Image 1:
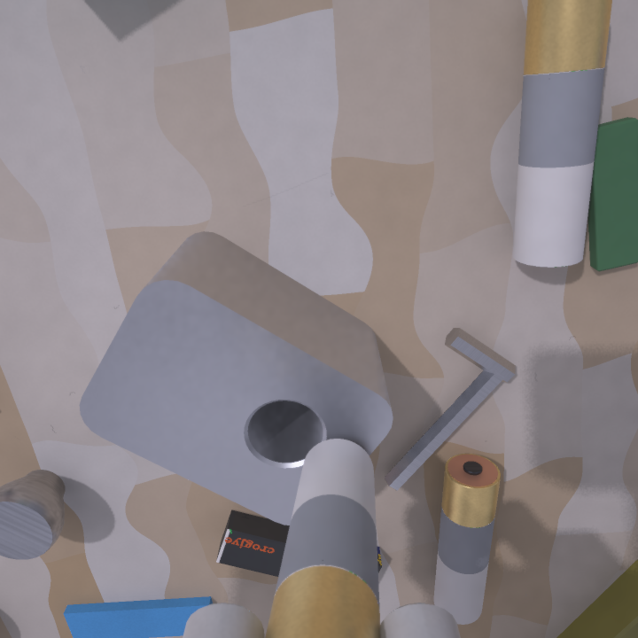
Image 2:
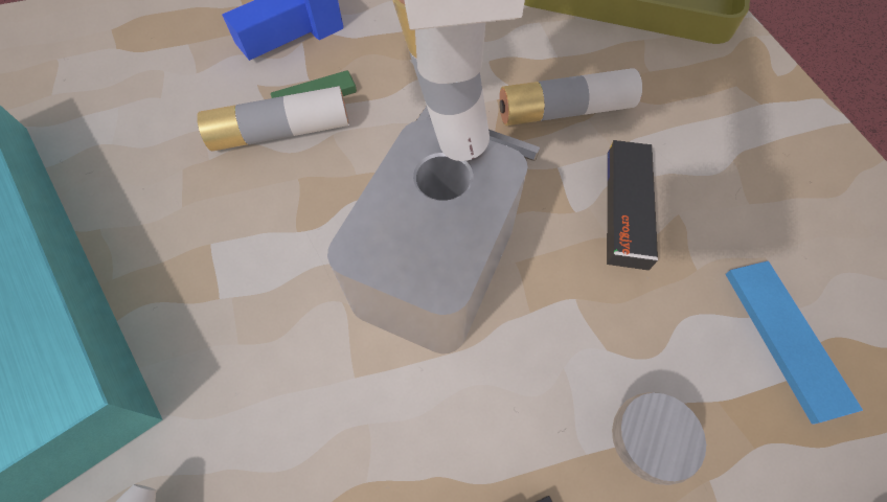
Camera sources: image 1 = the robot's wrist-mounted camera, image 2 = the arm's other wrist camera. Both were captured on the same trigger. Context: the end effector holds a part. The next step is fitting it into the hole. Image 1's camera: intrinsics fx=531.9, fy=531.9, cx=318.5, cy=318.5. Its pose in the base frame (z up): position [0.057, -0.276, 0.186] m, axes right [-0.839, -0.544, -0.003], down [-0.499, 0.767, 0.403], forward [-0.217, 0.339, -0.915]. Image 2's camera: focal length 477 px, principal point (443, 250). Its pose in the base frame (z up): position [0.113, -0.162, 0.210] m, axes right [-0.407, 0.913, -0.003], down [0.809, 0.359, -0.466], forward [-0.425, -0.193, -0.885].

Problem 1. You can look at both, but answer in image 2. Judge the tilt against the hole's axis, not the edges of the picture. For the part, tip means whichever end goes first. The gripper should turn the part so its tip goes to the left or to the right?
So the tip goes to the left.

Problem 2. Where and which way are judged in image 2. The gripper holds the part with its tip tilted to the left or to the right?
The tip is tilted to the right.

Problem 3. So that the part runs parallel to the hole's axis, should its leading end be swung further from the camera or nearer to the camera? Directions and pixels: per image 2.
Nearer

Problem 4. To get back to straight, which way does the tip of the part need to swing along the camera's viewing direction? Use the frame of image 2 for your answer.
Toward the camera

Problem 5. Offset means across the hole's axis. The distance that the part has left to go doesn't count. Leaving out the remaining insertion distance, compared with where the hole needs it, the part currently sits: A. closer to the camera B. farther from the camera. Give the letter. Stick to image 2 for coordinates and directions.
B

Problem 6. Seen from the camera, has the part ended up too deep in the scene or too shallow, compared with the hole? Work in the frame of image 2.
Too deep

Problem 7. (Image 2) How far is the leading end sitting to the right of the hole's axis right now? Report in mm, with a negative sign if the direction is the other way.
7.1

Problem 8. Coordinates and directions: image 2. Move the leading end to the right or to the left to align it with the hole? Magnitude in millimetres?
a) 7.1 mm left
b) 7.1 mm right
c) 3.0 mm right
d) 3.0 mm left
a
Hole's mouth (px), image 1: (285, 434)
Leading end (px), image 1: (338, 470)
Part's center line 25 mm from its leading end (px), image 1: (332, 529)
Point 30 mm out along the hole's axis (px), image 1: (276, 524)
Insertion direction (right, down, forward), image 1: [0.00, -0.40, 0.92]
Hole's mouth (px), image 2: (443, 176)
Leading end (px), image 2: (464, 139)
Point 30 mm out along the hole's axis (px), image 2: (442, 114)
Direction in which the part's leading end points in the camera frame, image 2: [0.18, 0.36, 0.91]
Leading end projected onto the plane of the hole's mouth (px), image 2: (464, 143)
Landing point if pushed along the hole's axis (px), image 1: (337, 466)

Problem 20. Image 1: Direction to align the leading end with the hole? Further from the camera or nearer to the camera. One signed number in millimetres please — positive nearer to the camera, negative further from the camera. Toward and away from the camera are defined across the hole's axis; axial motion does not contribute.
9.5

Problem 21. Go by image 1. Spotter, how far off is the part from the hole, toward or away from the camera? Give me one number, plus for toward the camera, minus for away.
-9.5 mm

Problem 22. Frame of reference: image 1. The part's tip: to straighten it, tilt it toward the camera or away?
Toward, by 11°.

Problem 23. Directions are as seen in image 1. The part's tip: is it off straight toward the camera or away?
Away, by 11°.
